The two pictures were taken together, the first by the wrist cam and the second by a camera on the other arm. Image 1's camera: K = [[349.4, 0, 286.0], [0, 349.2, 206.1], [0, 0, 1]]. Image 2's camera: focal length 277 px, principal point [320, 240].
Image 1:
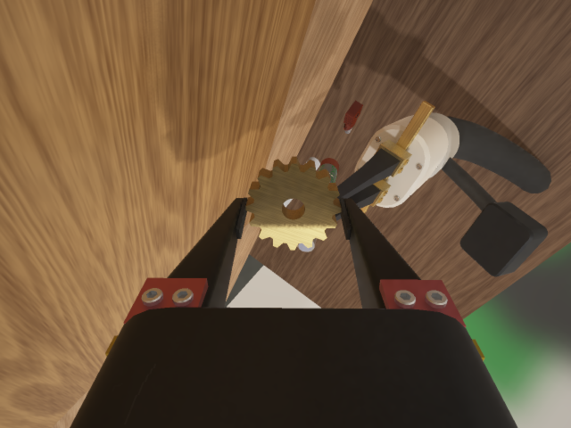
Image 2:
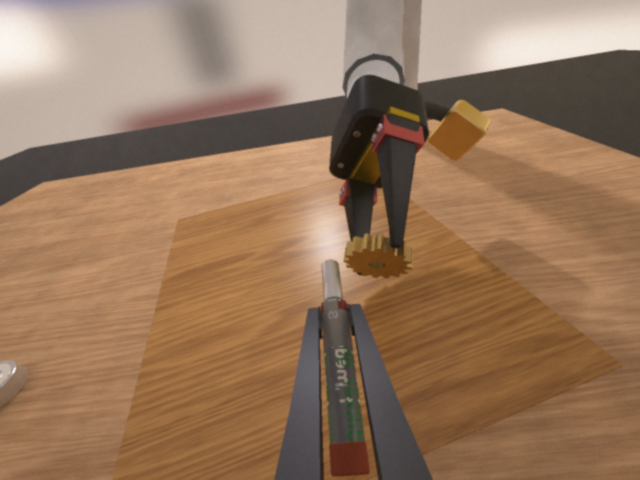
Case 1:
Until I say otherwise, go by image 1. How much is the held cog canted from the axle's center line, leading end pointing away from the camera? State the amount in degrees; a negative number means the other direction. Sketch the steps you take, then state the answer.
Leading end at [293, 200]
10 mm back along its center line: [293, 209]
If it were straight, that would be at [288, 212]
The difference has a component of 4.0 px nearer to the camera
At about 1.77 px/mm, that's 4.0 / 1.77 = 2.3 mm
Its tail end leans asin(2.3 / 10) = 13° that way, so its leading end points further from the camera
So: +13
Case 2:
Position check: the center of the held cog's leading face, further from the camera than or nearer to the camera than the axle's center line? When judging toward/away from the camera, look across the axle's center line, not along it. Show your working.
Image 1: leading end at [293, 200], axle at [304, 246]
Image 2: leading end at [377, 264], axle at [329, 262]
Let g be the gap along the axis, d the offset away from image 1's camera, and s the offset to the right in image 1
s ≈ -13.2 mm
In image 1 it looks -19.3 mm out along the axis: 0.67 g + 0.74 d + 0.04 s = -19.3
In image 2 it looks 29.6 mm across the axis (right is positive): -0.99 d + 0.1 s = 29.6
Solving: g = 6.5 mm, d = -31.2 mm
So: nearer
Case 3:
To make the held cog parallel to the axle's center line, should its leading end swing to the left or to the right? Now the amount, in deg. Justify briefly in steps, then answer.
Leading end at [293, 200]
10 mm back along its center line: [293, 209]
If it were straight, that would be at [288, 212]
The difference has a component of 3.8 px to the right
At about 2.23 px/mm, that's 3.8 / 2.23 = 1.7 mm
Its tail end leans asin(1.7 / 10) = 10° that way, so its leading end points to the left
So: right, 10°
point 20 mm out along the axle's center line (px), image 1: [296, 272]
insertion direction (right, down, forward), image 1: [0.24, -0.56, 0.80]
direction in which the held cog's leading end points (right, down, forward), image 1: [0.02, -0.42, 0.91]
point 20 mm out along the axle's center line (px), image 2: [327, 236]
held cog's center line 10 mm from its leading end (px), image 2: [378, 251]
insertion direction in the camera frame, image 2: [0.06, 0.77, -0.63]
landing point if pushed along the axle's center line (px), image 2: [378, 273]
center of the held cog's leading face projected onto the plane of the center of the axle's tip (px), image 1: [296, 193]
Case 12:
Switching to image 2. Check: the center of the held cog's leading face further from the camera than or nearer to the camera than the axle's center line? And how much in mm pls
further, 19.4 mm
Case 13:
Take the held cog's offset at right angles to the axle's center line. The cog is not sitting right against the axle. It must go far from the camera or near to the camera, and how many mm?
Near to the camera, by 19.4 mm.
